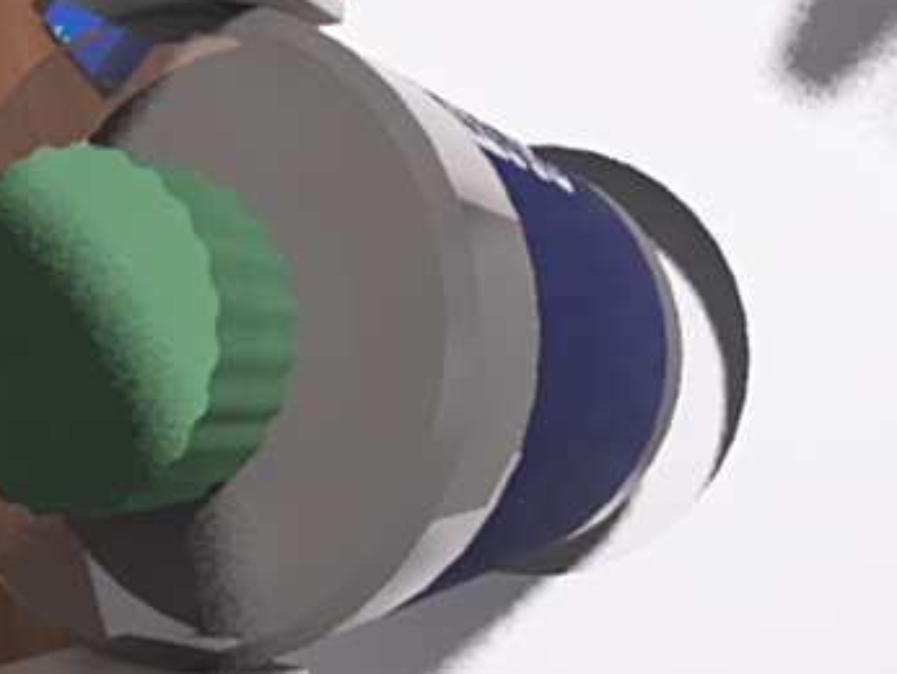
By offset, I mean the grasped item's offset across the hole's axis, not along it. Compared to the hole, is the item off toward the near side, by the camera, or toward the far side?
Toward the far side, 2.5 mm.

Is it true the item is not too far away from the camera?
No

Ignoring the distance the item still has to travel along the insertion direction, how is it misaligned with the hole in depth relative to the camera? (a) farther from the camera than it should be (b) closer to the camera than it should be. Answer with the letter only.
a
